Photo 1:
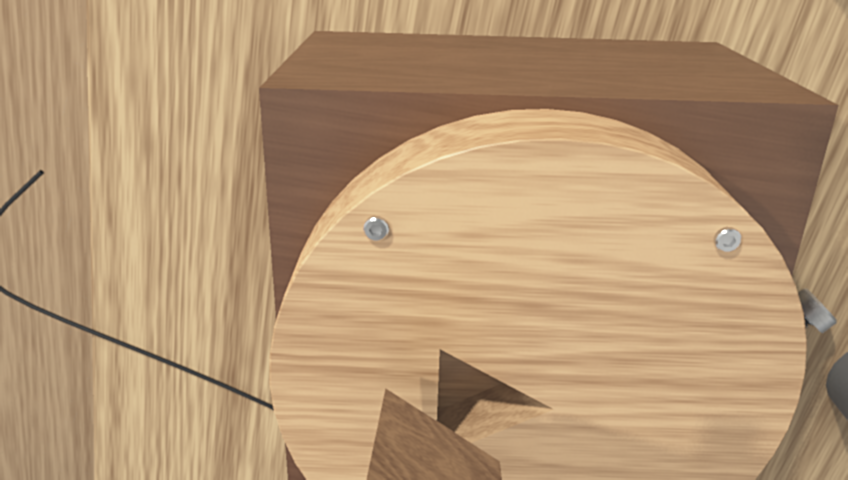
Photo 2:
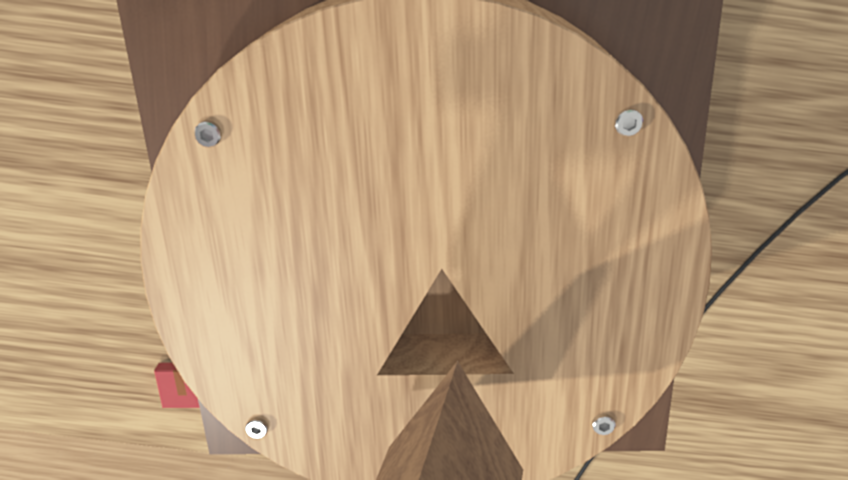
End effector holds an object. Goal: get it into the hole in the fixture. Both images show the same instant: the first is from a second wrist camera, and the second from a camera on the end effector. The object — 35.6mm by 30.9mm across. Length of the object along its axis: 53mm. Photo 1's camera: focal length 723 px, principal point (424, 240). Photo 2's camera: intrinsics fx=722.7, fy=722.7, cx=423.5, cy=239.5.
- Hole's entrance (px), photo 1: (476, 406)
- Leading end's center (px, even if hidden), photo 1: (420, 452)
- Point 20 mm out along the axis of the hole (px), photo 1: (479, 456)
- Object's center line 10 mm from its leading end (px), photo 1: (419, 473)
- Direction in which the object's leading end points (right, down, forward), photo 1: [0.04, -0.24, 0.97]
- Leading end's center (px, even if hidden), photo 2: (456, 424)
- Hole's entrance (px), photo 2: (443, 340)
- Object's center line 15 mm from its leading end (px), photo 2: (444, 465)
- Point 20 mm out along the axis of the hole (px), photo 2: (443, 386)
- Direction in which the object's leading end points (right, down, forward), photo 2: [0.23, -0.43, 0.87]
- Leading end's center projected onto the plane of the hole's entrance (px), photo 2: (456, 387)
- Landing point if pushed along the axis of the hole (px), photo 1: (422, 413)
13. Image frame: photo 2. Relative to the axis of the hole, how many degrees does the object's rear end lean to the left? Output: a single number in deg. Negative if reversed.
+12
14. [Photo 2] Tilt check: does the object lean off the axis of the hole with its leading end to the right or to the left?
Right
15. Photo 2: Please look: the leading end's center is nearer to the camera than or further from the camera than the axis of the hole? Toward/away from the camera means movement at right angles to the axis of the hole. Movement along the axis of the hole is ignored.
Further
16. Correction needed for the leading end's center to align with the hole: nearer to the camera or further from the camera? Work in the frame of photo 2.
Nearer
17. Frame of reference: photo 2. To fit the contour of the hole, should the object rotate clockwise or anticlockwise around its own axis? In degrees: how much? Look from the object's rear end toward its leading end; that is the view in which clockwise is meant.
Anticlockwise, 2°
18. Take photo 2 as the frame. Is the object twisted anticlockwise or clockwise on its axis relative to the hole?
Clockwise
